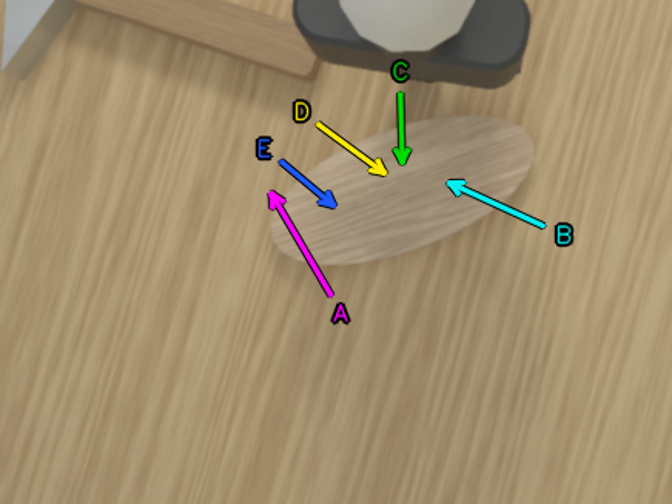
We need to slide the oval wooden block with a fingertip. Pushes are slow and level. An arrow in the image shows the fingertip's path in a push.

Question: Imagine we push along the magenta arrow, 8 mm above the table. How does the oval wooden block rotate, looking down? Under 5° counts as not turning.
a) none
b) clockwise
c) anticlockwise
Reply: b
